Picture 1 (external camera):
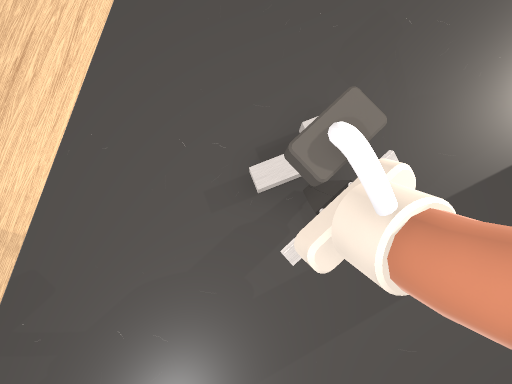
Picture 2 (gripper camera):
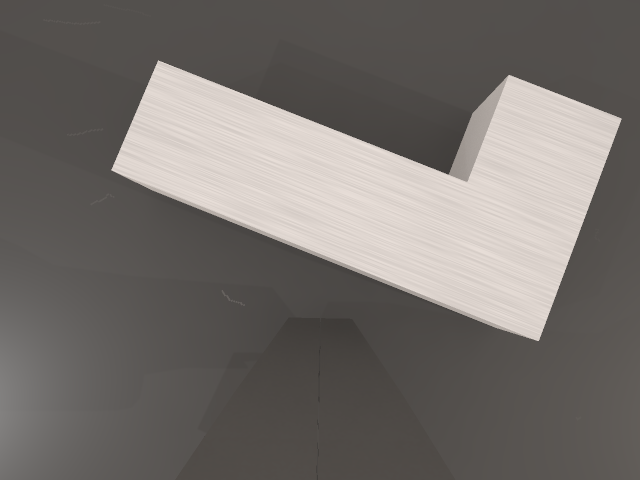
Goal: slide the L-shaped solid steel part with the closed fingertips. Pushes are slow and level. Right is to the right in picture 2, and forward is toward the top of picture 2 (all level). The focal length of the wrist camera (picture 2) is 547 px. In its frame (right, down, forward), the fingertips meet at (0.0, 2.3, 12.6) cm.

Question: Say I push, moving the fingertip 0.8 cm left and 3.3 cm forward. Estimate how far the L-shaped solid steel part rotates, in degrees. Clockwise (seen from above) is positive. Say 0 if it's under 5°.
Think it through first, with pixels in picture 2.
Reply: The push goes from (319, 339) to (287, 196).
In picture 2, it goes mostly up.
The center of mass is at (379, 197). Projected to the push's height, it's at (376, 201).
The push's line passes left of the center of mass.
Pushing up, left of the center of mass, turns it clockwise.
Answer: 22

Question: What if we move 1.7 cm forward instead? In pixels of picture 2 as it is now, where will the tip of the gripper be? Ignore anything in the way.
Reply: (321, 265)
